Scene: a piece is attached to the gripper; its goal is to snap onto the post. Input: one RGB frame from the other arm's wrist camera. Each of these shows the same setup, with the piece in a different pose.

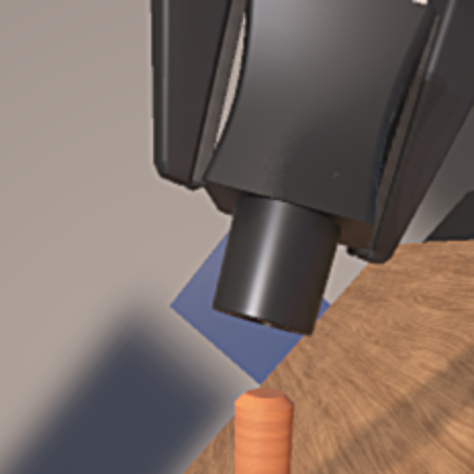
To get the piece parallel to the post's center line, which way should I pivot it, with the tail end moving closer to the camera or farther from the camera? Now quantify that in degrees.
Closer, 10°
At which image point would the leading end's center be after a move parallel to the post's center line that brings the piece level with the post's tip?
(260, 389)
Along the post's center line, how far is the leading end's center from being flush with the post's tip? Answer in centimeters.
1.1 cm

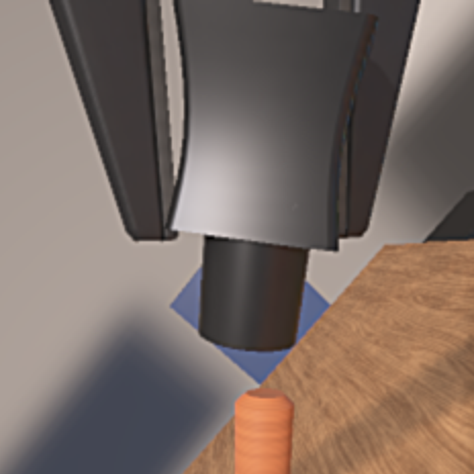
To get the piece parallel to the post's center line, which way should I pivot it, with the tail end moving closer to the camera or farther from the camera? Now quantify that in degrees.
Farther, 5°
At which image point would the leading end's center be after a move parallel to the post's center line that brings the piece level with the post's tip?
(246, 383)
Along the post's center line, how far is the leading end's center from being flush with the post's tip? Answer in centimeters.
0.8 cm

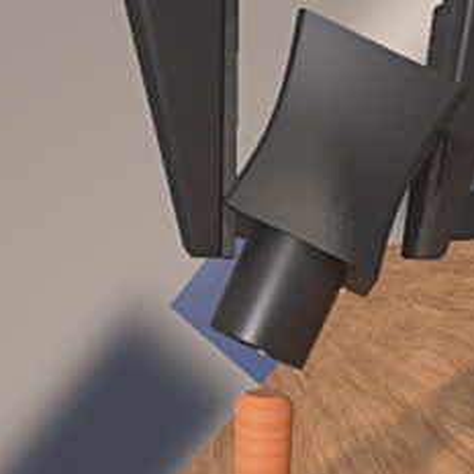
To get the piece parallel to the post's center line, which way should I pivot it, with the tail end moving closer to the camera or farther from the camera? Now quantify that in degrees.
Closer, 13°
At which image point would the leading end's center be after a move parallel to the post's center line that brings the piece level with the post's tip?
(254, 390)
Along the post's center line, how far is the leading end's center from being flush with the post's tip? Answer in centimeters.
0.7 cm

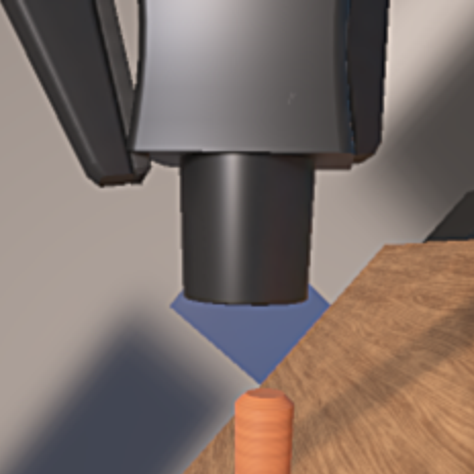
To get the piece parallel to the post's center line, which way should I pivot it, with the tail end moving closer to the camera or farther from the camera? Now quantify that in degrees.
0°
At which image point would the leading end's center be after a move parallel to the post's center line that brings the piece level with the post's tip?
(243, 412)
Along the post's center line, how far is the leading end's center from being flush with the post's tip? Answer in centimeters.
1.7 cm

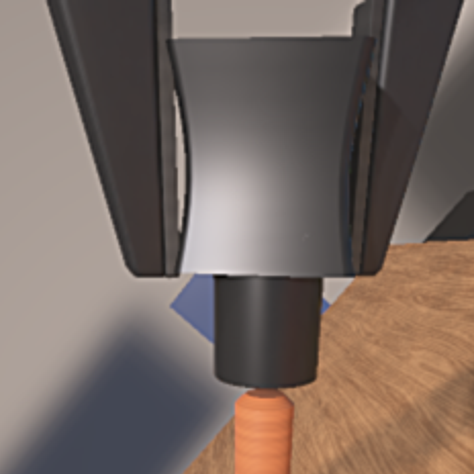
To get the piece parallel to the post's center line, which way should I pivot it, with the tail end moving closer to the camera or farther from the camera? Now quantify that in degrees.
0°
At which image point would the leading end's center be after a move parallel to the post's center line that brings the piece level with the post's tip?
(265, 393)
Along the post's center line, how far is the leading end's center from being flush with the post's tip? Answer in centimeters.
0.3 cm

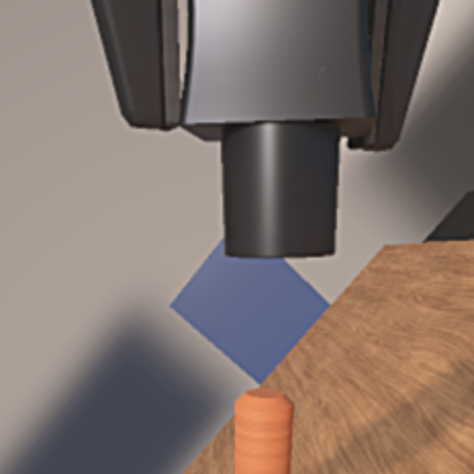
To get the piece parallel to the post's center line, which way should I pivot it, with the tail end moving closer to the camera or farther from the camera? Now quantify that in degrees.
Farther, 1°
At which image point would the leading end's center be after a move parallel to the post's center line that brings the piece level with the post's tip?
(274, 390)
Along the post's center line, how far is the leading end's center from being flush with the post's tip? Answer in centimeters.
2.2 cm
